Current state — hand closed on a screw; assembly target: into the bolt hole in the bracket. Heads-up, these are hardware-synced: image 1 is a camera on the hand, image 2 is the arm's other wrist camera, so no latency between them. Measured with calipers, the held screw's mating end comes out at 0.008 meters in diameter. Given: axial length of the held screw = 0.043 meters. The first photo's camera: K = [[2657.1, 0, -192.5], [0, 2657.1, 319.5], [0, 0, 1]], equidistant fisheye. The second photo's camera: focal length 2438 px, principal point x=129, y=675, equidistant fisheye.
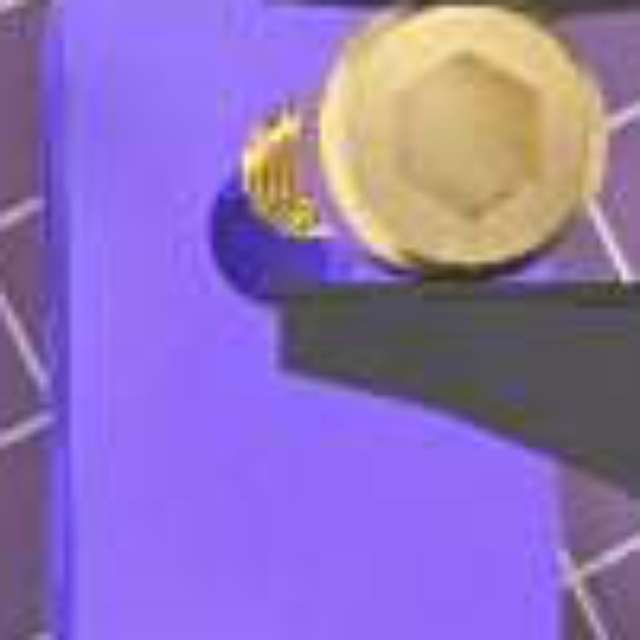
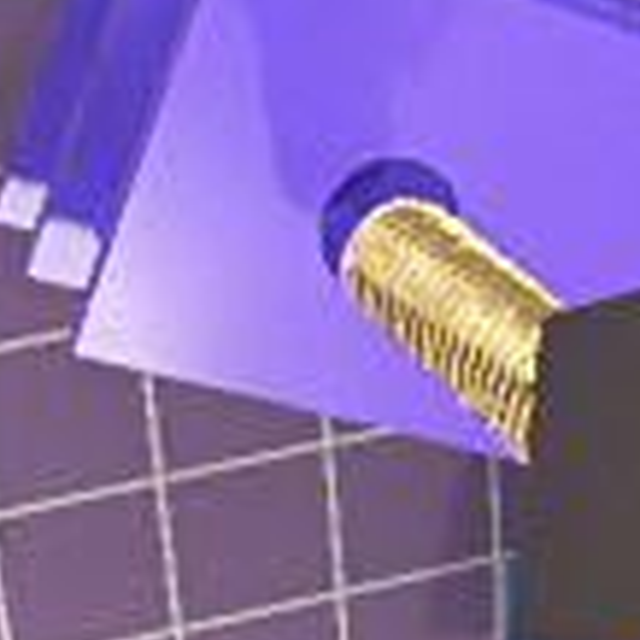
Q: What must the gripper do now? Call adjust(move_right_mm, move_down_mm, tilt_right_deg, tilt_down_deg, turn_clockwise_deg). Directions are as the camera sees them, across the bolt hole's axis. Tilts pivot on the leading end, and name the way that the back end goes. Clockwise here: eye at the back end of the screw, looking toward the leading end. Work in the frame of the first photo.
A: adjust(-0.2, 2.6, 0, -7, 0)
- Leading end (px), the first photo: x=307, y=169
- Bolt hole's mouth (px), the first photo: x=285, y=232
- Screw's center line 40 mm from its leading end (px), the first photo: x=452, y=137
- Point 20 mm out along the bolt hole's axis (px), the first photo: x=339, y=185
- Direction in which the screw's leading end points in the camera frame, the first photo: [0.03, -0.02, 1.00]
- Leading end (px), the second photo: x=398, y=257
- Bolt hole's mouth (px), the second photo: x=389, y=227
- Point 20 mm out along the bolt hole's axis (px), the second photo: x=509, y=347
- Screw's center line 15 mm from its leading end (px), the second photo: x=516, y=359
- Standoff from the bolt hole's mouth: 8.0 mm
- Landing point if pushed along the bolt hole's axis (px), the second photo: x=354, y=213
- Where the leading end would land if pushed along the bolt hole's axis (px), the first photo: x=287, y=189
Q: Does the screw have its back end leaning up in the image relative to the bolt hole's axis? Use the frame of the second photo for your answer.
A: No
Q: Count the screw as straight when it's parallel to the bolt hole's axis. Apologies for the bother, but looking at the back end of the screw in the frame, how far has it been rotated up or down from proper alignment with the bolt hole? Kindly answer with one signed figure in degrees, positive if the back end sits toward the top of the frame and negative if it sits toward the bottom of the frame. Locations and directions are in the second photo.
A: -2°
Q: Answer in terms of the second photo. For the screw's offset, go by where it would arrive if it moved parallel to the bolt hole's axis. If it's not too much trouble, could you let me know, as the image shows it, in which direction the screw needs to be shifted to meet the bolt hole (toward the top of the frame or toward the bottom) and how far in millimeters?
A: Toward the bottom of the frame, 1.1 mm
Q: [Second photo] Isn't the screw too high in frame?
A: Yes
